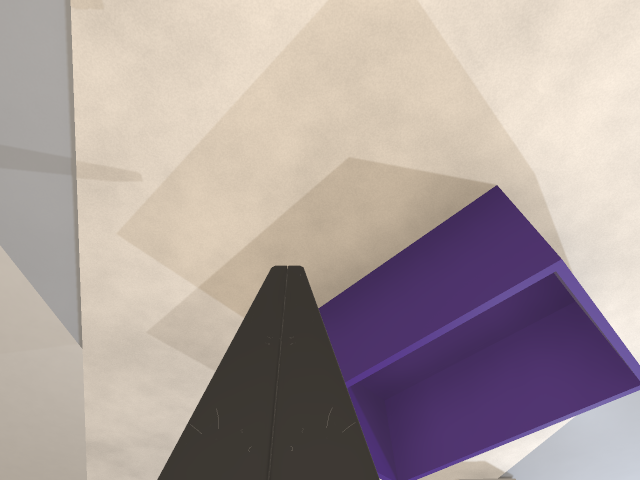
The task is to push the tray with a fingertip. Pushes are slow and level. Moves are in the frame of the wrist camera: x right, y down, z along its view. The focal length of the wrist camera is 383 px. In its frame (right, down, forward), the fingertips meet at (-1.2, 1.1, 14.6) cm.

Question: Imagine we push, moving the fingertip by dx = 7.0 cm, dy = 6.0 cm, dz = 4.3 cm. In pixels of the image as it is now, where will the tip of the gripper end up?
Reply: (437, 383)

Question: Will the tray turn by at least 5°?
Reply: No.

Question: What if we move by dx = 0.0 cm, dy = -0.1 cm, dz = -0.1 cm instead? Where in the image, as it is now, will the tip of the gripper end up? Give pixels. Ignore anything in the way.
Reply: (287, 265)

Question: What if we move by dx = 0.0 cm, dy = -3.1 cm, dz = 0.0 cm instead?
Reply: (287, 186)

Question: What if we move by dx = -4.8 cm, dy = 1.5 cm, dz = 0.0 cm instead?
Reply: (160, 307)

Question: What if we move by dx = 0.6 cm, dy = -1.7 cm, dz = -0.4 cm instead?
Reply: (303, 223)

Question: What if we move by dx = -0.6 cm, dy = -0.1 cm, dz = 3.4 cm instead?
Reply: (281, 261)

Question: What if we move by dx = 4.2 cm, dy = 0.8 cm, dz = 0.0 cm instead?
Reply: (399, 291)
